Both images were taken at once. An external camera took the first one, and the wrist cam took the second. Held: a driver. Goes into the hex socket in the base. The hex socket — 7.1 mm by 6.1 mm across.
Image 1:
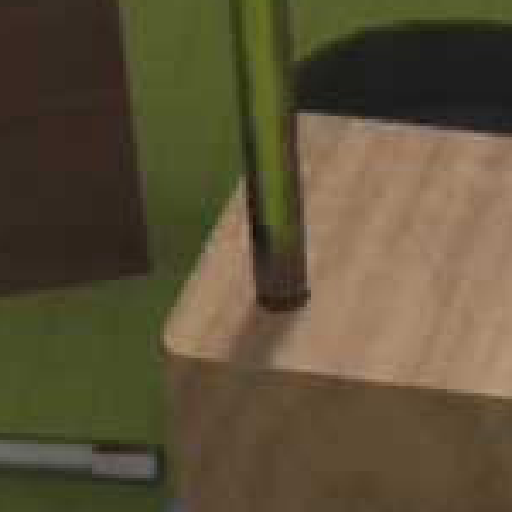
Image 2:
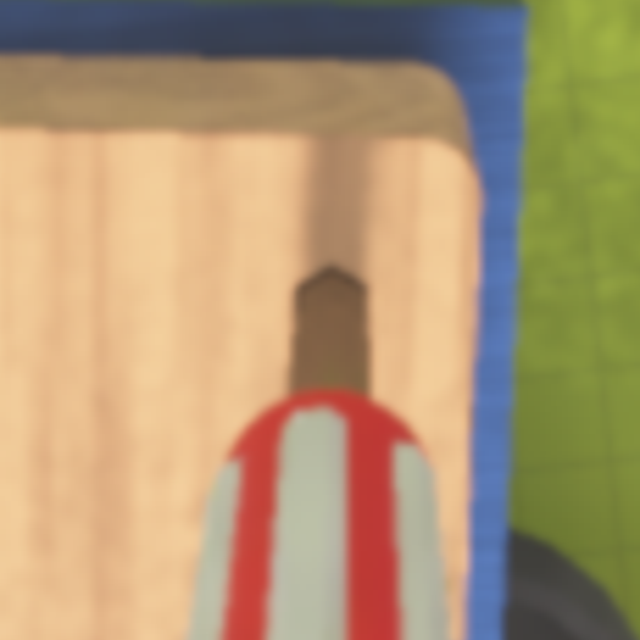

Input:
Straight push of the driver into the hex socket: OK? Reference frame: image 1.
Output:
Yes. It's lined up and straight, so guide it straight in.
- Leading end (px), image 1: (281, 288)
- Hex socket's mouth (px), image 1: (282, 296)
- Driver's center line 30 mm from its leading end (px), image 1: (261, 45)
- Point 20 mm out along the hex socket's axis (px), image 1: (269, 138)
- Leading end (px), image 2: (331, 310)
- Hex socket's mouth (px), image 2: (331, 306)
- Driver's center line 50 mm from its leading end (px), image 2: (326, 511)
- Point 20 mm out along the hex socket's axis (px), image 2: (330, 375)
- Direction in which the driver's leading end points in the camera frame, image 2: [0.04, -0.29, 0.96]
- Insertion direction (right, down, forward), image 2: [0.03, -0.29, 0.96]
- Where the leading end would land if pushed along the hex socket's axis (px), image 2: (331, 307)
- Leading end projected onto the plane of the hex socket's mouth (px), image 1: (282, 296)
